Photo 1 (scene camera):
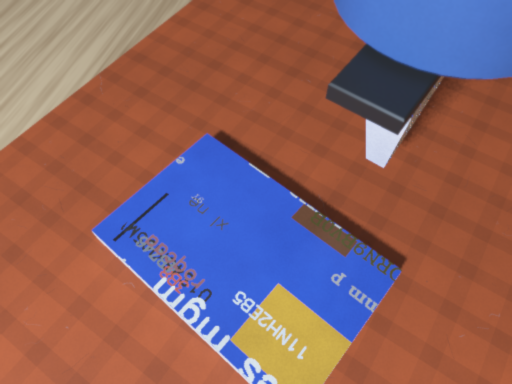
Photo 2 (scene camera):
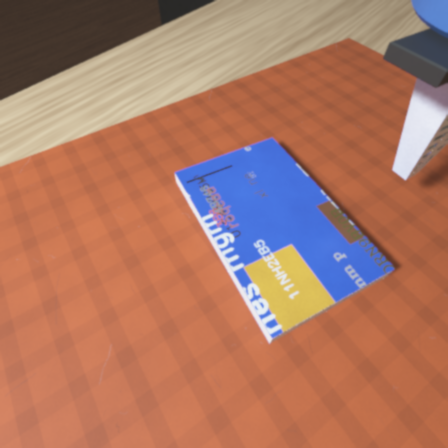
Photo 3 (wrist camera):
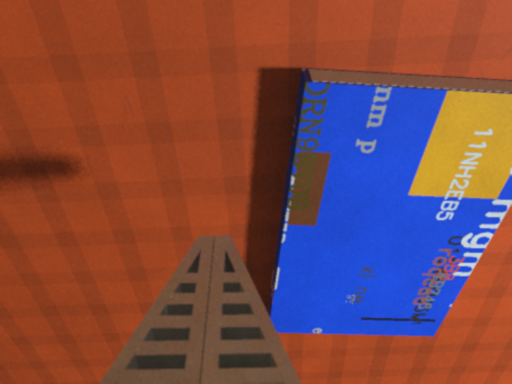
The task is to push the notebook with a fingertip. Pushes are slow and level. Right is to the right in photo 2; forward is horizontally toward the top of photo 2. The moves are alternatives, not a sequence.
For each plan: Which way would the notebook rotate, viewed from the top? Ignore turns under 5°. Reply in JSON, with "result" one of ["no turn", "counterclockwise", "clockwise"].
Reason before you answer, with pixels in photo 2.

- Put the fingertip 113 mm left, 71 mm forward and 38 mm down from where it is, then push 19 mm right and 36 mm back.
Center of mass: [271, 219]
Path: [214, 143] to [237, 174]
The line of the push goes through the center of mass.
That leaves almost no lever to turn it.
Answer: {"result": "no turn"}

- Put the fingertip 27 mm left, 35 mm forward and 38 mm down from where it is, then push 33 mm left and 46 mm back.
Center of mass: [271, 219]
Path: [327, 174] to [291, 224]
Looking along the push, its line passes 13 mm left of the center of mass.
Pushing on the left turns it clockwise.
Answer: {"result": "clockwise"}

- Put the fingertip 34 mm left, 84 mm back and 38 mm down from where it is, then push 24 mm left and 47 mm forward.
Center of mass: [271, 219]
Path: [359, 339] to [299, 259]
Looking along the push, its line passes 1 mm left of the center of mass.
That leaves almost no lever to turn it.
Answer: {"result": "no turn"}

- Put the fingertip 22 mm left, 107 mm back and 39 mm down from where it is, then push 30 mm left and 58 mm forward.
Center of mass: [271, 219]
Path: [395, 388] to [312, 278]
Looking along the push, its line passes 1 mm left of the center of mass.
That leaves almost no lever to turn it.
Answer: {"result": "no turn"}

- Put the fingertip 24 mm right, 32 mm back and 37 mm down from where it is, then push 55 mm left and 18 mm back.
Center of mass: [271, 219]
Path: [431, 251] to [350, 278]
Looking along the push, its line passes 55 mm left of the center of mass.
Pushing on the left turns it clockwise.
Answer: {"result": "clockwise"}

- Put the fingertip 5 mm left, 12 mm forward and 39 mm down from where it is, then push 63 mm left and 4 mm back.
Center of mass: [271, 219]
Path: [364, 199] to [276, 203]
Looking along the push, its line passes 14 mm right of the center of mass.
Pushing on the right turns it counterclockwise.
Answer: {"result": "counterclockwise"}
